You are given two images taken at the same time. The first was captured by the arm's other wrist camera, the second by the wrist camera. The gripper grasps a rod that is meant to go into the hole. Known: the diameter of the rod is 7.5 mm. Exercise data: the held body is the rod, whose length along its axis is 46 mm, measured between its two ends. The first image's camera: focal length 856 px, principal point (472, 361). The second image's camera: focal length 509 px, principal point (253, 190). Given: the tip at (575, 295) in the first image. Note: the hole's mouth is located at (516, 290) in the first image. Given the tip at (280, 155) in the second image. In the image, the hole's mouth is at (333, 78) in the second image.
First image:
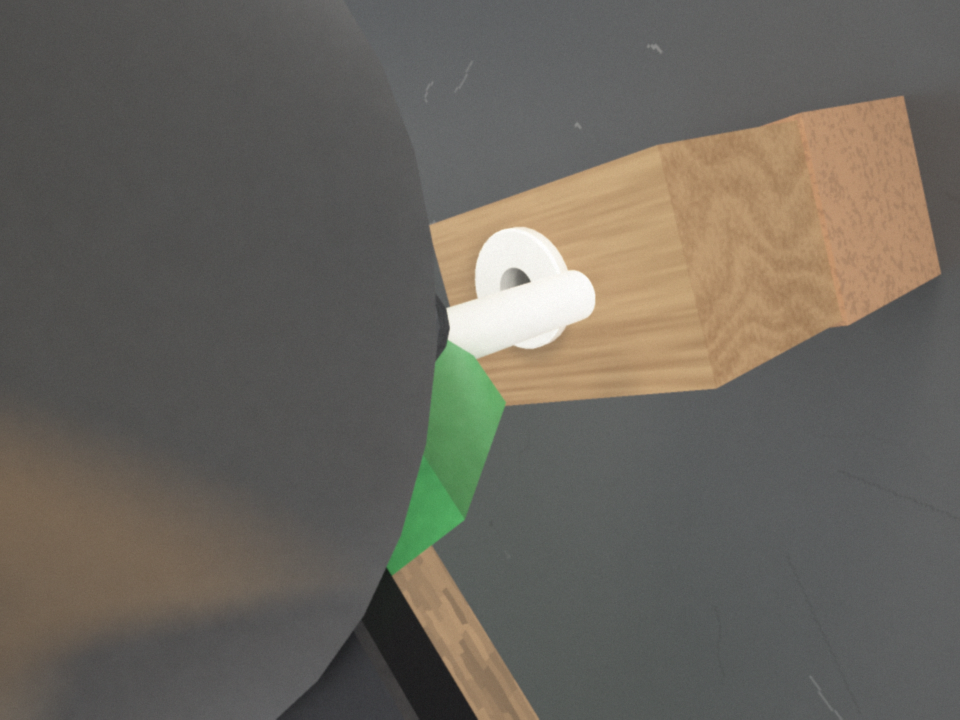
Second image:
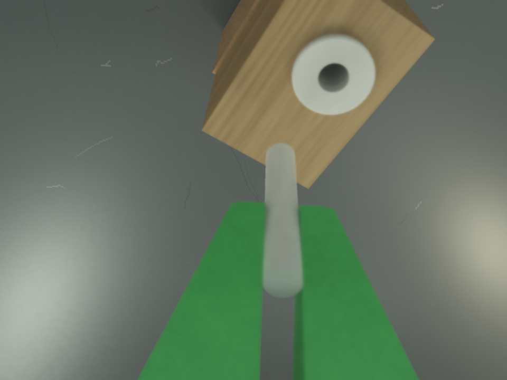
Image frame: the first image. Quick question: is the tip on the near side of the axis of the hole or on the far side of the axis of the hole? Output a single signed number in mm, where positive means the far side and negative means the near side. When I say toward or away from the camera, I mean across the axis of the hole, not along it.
-21.6
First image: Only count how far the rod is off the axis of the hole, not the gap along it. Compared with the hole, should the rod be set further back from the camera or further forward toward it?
Further back
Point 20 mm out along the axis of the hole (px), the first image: (430, 316)
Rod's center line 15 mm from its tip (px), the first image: (504, 319)
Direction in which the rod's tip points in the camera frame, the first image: [0.71, -0.27, 0.65]
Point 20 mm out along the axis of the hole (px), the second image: (342, 113)
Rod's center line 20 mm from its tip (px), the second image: (281, 200)
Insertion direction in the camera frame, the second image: [0.03, -0.58, 0.82]
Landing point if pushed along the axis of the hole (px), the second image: (280, 136)
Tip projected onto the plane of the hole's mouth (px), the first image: (616, 281)
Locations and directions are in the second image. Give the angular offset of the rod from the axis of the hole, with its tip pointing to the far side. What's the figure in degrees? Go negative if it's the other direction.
0
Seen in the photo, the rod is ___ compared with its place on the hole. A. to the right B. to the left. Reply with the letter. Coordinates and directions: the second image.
B
